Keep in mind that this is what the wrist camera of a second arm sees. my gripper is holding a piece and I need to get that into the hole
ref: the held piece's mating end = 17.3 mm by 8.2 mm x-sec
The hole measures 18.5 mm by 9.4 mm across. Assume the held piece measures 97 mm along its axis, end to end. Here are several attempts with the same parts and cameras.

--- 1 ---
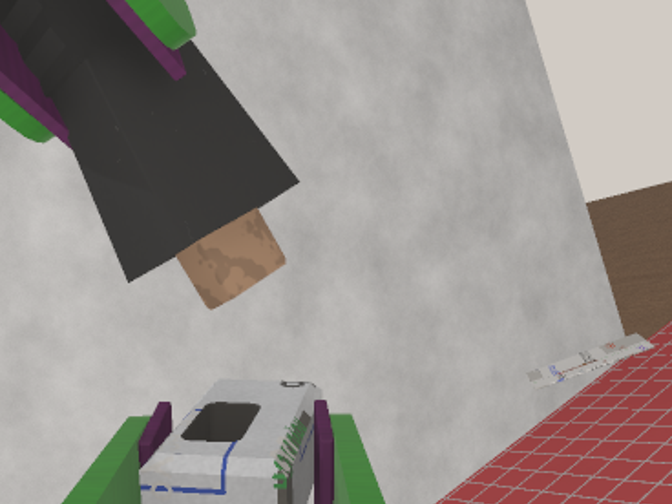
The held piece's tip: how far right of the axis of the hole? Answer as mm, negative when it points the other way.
5.4
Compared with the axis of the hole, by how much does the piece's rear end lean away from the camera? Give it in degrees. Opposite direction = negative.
7
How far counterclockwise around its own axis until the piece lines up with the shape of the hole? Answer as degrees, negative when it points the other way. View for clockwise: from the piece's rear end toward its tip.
30
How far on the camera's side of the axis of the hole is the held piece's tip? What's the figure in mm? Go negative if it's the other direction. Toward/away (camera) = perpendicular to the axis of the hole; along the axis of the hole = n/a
-20.0
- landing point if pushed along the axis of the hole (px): (252, 384)

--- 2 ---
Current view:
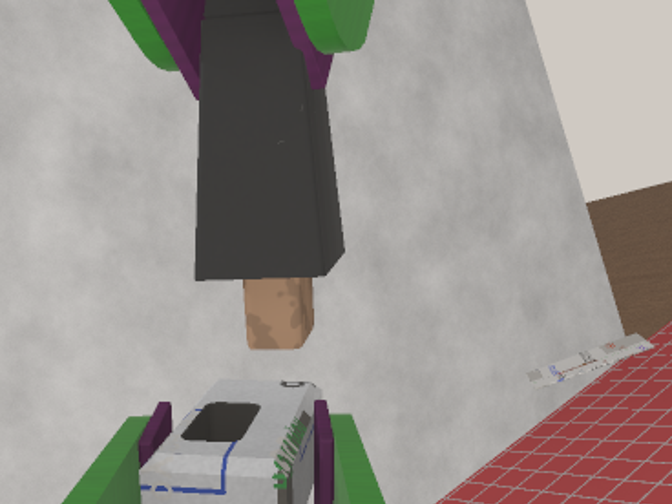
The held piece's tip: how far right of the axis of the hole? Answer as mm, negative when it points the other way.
9.9
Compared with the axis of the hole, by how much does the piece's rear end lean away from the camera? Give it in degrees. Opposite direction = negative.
3
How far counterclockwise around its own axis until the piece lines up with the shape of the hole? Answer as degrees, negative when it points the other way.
-1
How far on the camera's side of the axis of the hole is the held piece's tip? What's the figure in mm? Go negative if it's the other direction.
4.1
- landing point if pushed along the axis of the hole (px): (284, 427)

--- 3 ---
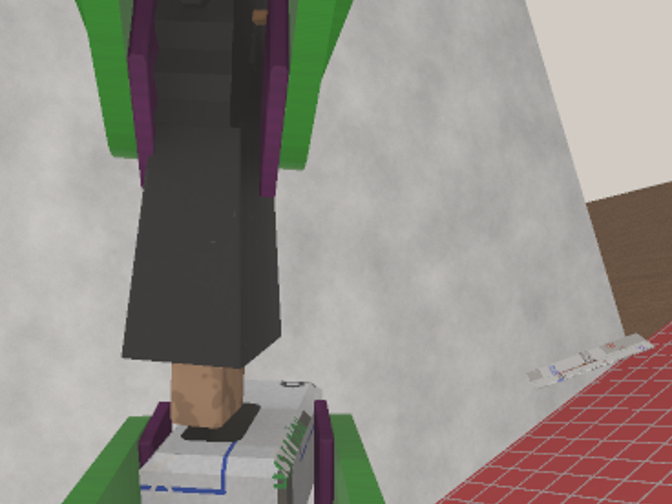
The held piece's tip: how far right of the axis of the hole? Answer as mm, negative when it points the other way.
-2.3
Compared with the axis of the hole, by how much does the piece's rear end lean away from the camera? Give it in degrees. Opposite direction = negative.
5
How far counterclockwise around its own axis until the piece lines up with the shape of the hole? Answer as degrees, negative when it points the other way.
0
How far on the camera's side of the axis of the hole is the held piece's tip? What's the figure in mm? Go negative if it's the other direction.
1.4
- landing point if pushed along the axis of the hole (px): (209, 424)

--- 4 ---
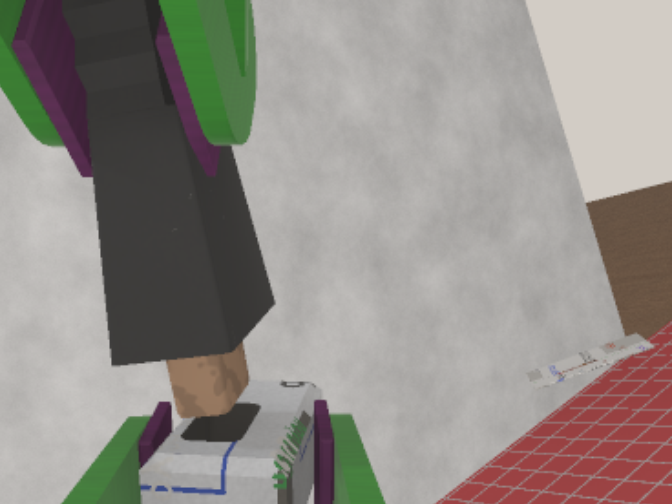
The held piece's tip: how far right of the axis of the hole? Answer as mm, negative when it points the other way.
-1.0
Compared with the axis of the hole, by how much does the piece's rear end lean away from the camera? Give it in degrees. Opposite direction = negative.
2
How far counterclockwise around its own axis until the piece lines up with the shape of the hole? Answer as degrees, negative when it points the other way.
0
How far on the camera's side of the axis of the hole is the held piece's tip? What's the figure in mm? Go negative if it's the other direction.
3.0
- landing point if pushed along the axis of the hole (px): (217, 427)

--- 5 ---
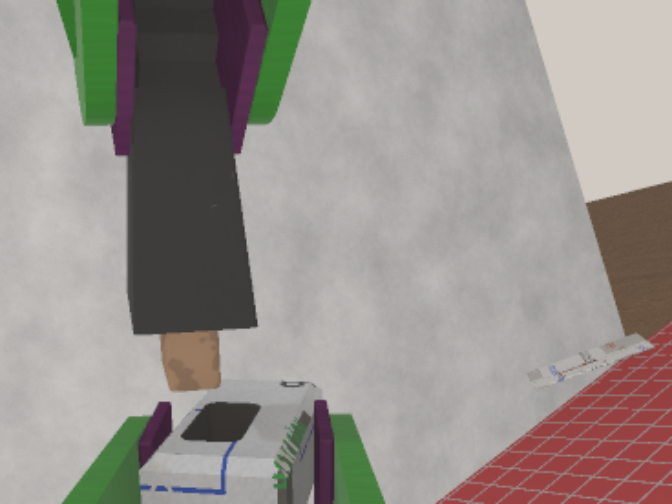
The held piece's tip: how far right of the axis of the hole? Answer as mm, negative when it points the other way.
-4.9
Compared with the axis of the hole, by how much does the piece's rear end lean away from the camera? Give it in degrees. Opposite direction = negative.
0
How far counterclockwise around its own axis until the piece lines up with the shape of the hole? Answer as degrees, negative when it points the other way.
-22
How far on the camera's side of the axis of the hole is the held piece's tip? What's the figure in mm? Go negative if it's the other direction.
-2.2
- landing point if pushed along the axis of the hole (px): (193, 417)

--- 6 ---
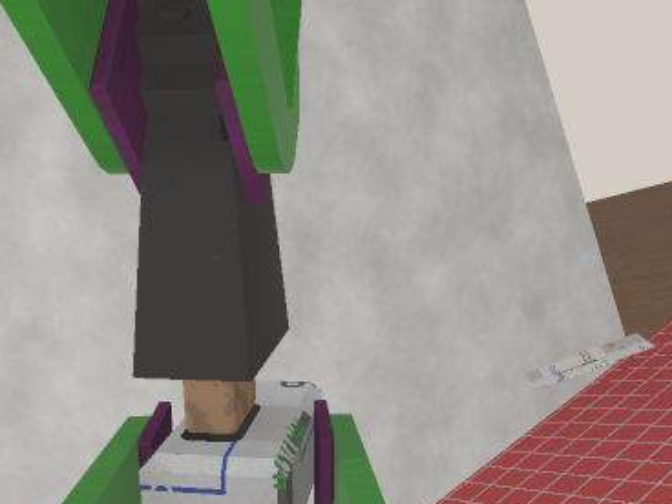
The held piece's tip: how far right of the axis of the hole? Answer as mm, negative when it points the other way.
0.0
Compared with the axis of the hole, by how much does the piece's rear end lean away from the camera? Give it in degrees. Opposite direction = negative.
0
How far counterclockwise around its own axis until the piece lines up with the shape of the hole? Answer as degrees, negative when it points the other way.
0
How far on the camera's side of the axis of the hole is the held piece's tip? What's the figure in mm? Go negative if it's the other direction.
0.0
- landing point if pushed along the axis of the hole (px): (222, 420)
